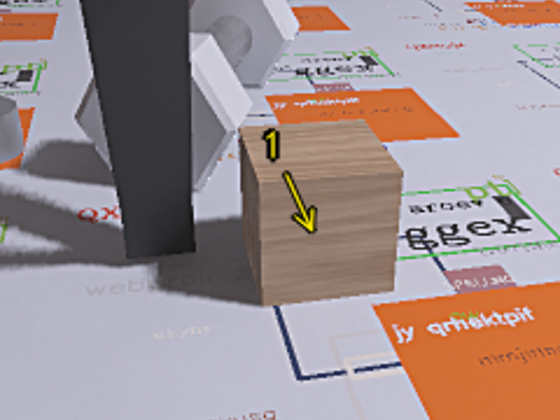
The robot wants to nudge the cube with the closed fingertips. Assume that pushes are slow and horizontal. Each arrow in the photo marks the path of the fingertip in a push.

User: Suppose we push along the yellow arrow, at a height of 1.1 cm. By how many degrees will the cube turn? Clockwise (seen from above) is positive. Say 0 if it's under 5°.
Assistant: 0
